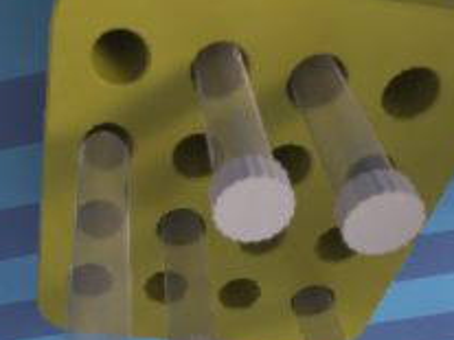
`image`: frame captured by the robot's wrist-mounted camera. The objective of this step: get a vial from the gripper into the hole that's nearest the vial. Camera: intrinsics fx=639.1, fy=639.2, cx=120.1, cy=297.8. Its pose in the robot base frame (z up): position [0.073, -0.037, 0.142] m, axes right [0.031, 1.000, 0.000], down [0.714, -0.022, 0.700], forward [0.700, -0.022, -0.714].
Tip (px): (104, 151)
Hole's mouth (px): (108, 147)
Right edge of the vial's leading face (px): (125, 151)
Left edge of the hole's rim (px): (82, 146)
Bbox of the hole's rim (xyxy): [82, 124, 134, 170]
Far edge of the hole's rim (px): (107, 169)
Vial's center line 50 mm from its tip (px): (98, 328)
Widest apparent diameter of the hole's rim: 52 px
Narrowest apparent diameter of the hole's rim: 45 px
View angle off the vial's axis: 32°
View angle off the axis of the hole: 31°
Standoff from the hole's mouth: 10.2 mm
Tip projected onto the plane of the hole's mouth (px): (105, 126)
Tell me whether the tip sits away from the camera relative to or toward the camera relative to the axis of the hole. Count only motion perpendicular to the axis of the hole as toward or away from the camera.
Toward
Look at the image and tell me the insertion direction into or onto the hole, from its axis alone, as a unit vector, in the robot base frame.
[0.00, 0.00, -1.00]
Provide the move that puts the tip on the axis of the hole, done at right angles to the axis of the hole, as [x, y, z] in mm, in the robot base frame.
[5.4, 0.4, 0.0]
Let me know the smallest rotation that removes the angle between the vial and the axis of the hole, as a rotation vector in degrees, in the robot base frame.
[0, -1, 0]
